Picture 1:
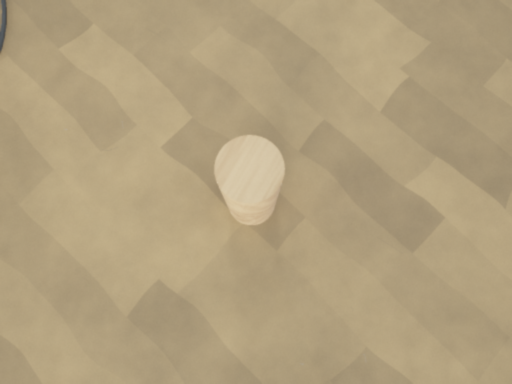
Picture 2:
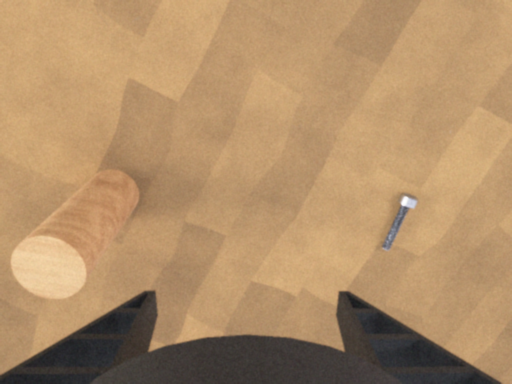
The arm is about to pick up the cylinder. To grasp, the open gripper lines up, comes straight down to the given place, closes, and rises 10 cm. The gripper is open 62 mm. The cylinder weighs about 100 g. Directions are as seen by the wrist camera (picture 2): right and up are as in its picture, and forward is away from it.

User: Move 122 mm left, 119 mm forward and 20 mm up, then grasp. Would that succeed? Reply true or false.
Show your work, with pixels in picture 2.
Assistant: Open fingertips: (13, 220) and (110, 220)
Their height above the table: 88 mm
Way in: clear.
The fingers overlap it by 31 mm from their tips.
Width at the pads: 40 mm
Once gripped, the pads press on it about 15° from head-on.
Weight: about 100 g
Center of mass: (87, 223), 17 mm horizontally from the middle of where it's gripped
The pads can hold that.
Answer: true
